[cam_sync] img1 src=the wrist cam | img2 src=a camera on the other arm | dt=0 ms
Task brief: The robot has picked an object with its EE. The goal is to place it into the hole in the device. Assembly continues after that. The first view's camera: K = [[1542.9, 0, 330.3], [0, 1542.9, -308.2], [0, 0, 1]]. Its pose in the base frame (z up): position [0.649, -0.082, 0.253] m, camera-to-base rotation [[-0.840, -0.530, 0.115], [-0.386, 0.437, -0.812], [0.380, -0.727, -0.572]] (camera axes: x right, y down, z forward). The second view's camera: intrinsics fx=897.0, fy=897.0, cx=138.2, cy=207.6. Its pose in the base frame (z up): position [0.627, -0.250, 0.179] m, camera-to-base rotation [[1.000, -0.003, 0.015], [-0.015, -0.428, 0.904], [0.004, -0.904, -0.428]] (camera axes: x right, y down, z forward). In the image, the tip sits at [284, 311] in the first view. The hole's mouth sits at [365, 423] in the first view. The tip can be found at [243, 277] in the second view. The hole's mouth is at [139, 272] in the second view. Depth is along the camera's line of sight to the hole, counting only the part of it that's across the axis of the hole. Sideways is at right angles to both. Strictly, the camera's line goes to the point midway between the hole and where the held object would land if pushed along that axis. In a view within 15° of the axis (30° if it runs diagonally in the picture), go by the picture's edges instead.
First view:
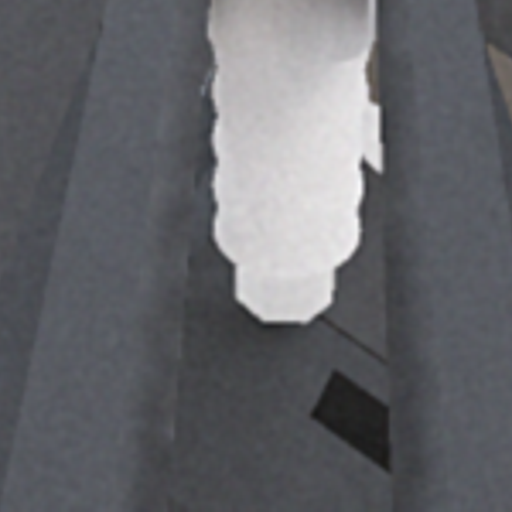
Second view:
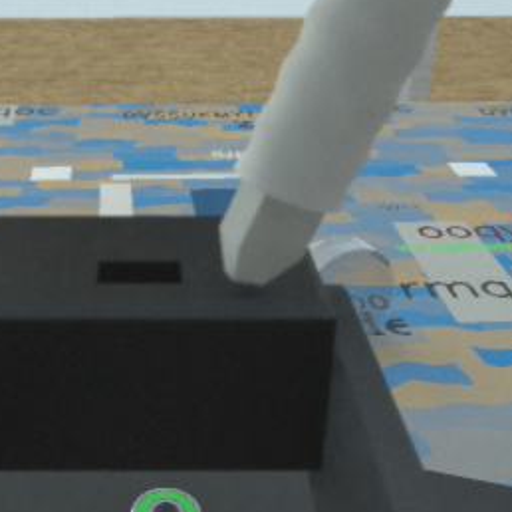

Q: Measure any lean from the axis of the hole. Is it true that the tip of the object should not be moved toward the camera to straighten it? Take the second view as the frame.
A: Yes
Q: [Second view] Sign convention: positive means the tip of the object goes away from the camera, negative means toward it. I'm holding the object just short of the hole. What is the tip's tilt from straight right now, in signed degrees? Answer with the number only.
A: -2
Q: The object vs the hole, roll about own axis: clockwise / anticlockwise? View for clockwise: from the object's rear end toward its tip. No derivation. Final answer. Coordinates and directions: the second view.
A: Anticlockwise
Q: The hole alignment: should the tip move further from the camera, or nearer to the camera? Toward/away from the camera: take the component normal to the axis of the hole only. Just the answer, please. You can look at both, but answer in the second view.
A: Further
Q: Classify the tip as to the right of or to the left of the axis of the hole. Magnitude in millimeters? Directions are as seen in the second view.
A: 11 mm right
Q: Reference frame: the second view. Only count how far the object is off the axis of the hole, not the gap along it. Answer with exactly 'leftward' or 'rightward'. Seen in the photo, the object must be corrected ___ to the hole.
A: leftward
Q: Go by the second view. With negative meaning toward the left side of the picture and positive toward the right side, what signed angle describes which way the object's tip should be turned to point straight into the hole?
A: +22°
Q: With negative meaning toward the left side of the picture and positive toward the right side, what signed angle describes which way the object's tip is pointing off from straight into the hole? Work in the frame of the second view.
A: -22°
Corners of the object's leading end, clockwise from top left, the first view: [264, 301], [306, 302], [305, 321], [262, 320]
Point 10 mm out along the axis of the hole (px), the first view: [411, 371]
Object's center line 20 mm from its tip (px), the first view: [288, 154]
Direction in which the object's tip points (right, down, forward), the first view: [-0.03, 0.86, 0.52]
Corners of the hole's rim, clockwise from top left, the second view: [98, 261], [180, 261], [182, 283], [96, 283]
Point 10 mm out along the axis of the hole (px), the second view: [139, 186]
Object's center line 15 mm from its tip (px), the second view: [306, 151]
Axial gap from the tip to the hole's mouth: 1 mm
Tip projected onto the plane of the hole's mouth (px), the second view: [243, 287]
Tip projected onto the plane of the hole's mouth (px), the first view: [280, 317]
